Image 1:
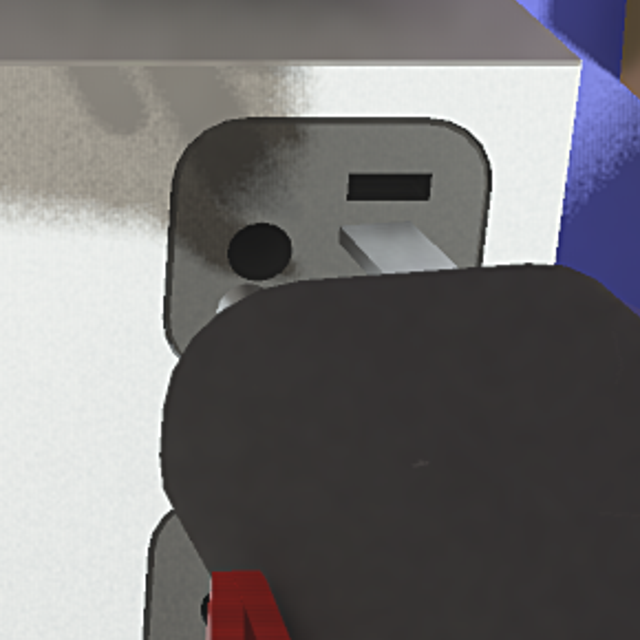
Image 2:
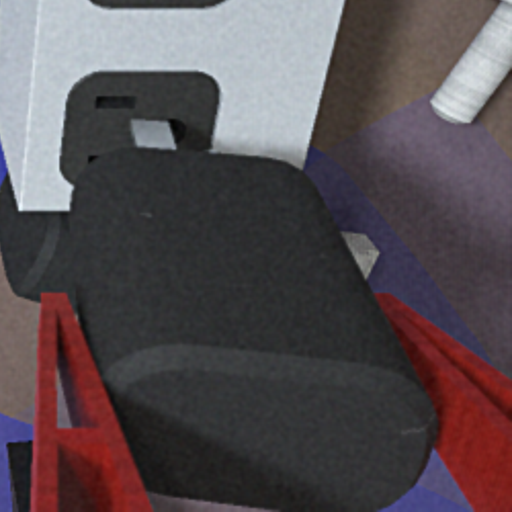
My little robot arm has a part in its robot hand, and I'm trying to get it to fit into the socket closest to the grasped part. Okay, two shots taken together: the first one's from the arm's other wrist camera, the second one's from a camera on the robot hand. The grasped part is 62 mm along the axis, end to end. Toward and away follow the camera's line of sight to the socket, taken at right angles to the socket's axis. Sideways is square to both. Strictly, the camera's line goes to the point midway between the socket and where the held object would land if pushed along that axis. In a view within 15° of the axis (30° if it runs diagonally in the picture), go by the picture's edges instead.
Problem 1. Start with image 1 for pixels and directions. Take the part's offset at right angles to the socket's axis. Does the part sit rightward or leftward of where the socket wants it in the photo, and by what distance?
Leftward, 3.3 mm

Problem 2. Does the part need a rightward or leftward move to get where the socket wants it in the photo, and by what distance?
Rightward, 3.3 mm

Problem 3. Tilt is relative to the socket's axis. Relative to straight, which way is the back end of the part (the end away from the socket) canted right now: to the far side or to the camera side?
Far side

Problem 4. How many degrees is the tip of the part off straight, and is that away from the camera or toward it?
5°, toward the camera

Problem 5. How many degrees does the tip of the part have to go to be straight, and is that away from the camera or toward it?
5°, away from the camera

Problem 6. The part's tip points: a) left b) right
a
